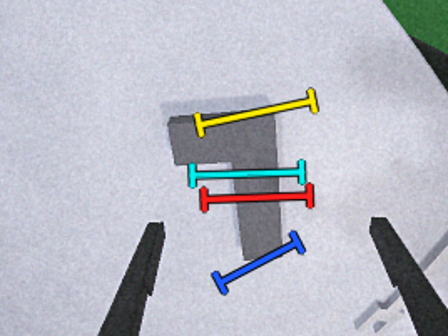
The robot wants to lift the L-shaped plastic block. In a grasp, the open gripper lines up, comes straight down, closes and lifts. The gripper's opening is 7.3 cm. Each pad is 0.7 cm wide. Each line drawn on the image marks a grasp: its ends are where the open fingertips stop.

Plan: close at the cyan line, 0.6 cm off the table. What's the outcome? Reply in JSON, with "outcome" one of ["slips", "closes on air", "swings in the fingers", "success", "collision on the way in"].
{"outcome": "success"}
